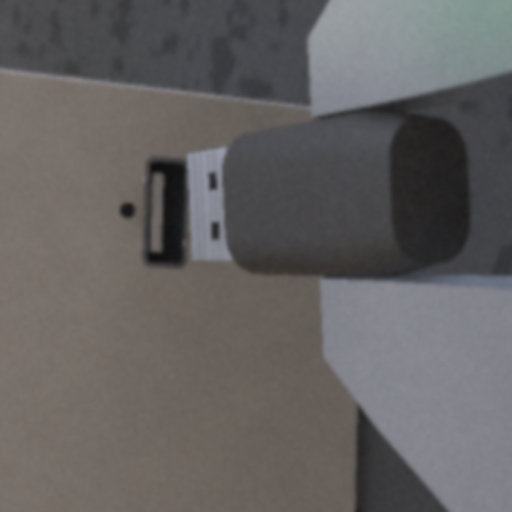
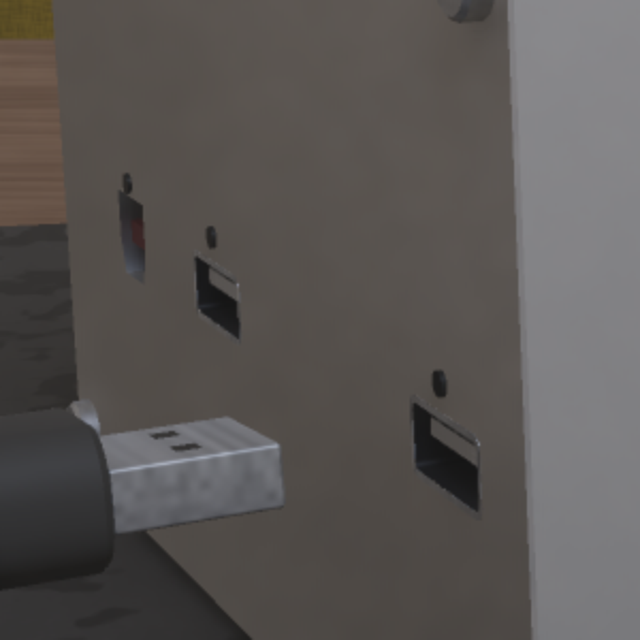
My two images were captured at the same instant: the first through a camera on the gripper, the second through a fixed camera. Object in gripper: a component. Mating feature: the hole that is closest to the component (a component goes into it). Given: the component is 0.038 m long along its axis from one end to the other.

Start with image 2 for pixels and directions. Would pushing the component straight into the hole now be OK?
No. Turn the component 5° clockwise, as seen from its tail end. Shift the component 1.8 mm toward the bottom of the picture and 0.7 mm away from the viewer. Then slide it straight in.
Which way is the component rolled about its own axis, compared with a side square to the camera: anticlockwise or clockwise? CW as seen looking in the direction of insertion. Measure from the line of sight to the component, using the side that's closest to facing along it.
Clockwise
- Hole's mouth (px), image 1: (166, 212)
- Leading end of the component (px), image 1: (206, 207)
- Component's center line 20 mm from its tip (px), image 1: (307, 199)
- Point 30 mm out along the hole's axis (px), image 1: (301, 203)
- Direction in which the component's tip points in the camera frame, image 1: [-0.50, 0.01, 0.86]
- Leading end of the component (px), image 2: (257, 460)
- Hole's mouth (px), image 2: (445, 456)
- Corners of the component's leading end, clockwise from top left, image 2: (229, 415), (281, 442), (287, 508), (234, 477)
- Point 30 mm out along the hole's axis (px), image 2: (27, 524)
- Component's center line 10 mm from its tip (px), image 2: (116, 483)
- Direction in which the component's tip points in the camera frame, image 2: [0.90, -0.10, 0.42]
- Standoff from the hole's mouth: 13.9 mm
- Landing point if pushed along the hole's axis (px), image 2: (444, 431)
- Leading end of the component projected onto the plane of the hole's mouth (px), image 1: (152, 211)
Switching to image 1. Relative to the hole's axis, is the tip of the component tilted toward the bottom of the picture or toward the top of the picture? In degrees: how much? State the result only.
0°
